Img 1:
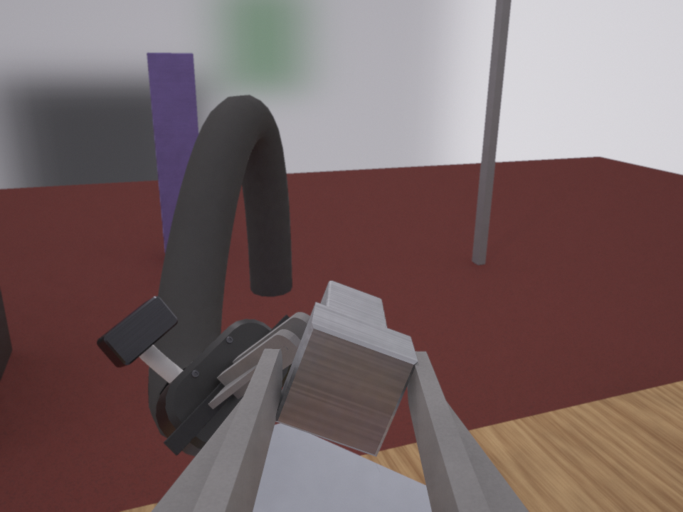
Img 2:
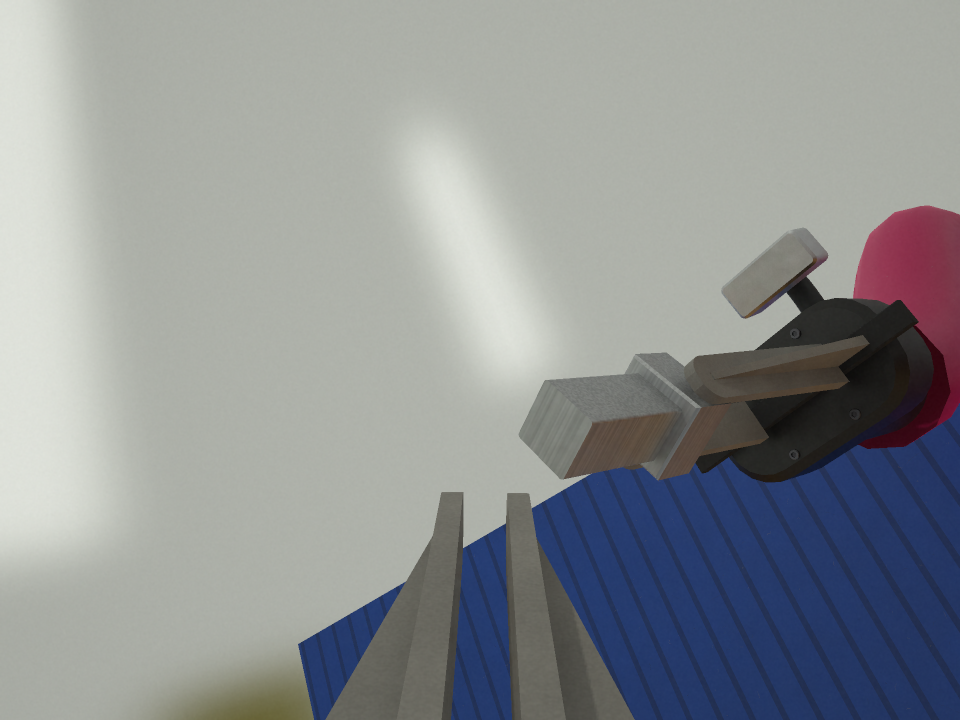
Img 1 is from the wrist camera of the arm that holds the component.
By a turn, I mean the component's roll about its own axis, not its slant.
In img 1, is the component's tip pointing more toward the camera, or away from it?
Away
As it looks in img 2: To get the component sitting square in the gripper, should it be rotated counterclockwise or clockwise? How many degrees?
Clockwise, 19.9°
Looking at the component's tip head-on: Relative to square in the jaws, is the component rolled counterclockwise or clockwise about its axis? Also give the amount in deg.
Counterclockwise, 19.9°
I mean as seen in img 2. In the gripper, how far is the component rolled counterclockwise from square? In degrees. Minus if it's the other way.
19.9
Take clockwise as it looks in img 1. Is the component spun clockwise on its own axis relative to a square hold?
Yes
